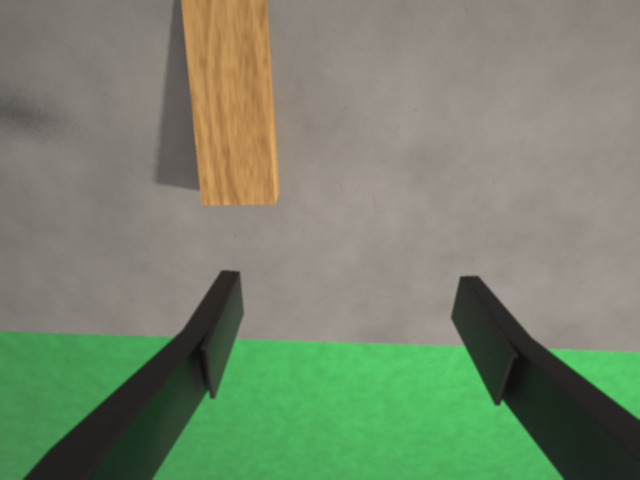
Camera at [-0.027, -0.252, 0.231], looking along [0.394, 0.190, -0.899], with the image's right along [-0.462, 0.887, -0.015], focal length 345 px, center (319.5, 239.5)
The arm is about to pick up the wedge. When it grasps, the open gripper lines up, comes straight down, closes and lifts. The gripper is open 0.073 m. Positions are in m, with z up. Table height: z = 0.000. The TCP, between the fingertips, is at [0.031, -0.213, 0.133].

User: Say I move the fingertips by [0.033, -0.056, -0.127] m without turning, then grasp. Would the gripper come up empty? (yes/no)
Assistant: no

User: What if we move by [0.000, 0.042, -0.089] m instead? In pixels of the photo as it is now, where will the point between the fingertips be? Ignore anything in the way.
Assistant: [400, 236]

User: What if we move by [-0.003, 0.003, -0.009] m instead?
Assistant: [358, 278]

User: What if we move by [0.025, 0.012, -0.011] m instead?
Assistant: [342, 334]

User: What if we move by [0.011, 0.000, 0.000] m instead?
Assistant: [333, 317]

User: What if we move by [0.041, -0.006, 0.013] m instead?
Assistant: [279, 394]

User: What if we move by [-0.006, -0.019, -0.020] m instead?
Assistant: [310, 232]

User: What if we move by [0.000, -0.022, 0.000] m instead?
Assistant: [291, 269]
